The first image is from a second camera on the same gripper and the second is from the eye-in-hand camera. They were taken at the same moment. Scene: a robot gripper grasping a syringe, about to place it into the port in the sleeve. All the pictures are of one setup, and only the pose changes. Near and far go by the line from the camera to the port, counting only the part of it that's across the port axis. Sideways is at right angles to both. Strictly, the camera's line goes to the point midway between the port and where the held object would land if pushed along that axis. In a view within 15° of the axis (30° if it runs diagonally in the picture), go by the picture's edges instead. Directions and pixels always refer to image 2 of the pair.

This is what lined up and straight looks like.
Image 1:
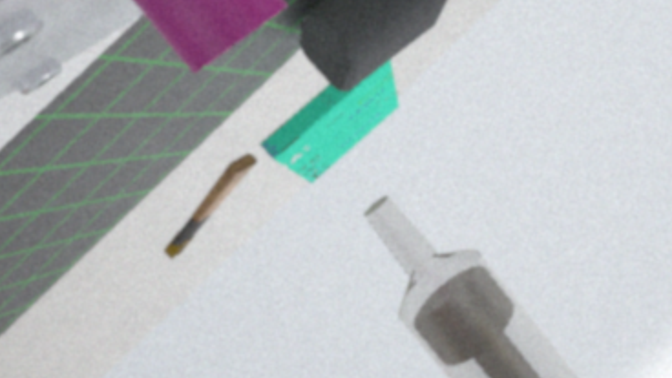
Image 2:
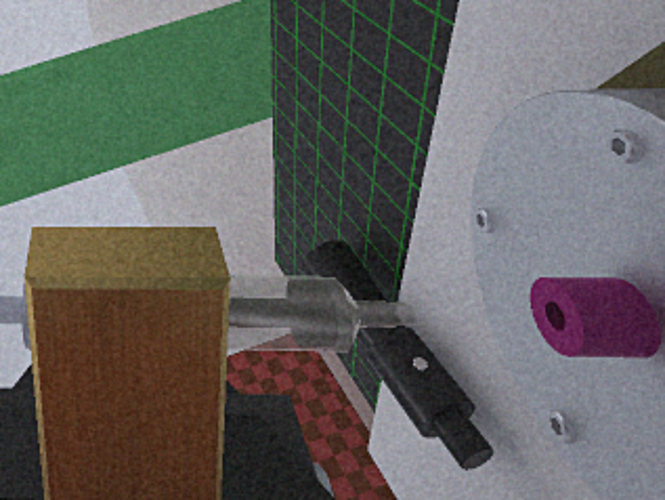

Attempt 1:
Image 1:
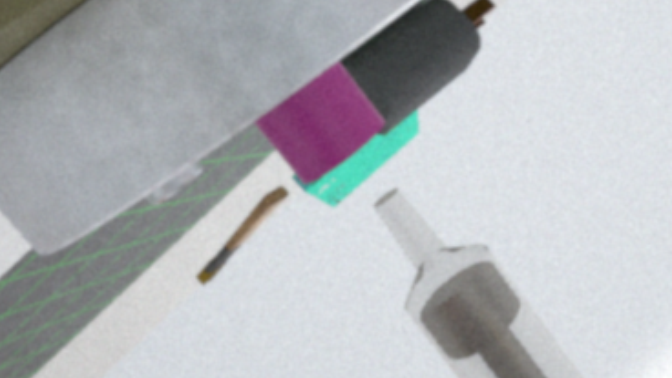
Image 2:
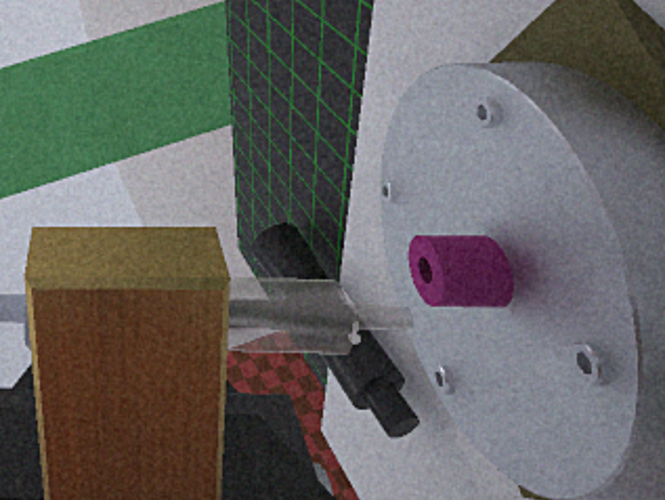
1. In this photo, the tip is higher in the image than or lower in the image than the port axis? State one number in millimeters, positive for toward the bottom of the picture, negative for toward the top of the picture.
9
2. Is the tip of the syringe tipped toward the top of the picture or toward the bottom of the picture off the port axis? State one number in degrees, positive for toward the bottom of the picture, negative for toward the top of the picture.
0
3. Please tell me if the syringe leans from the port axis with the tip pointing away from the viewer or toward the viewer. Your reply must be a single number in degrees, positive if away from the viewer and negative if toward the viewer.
1
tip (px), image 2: [408, 317]

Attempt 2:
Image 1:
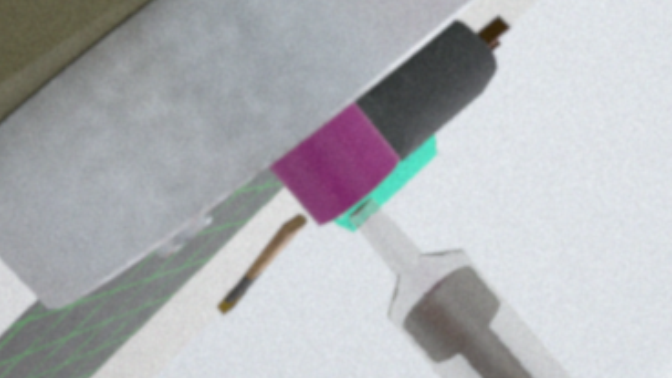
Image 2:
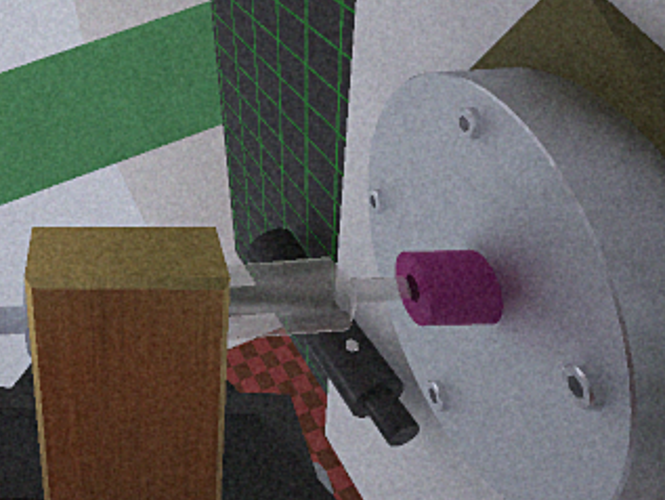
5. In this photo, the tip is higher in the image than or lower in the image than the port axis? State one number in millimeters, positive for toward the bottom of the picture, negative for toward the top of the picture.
0
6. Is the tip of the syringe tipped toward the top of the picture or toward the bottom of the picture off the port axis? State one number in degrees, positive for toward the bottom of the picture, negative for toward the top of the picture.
-3
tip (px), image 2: [405, 287]
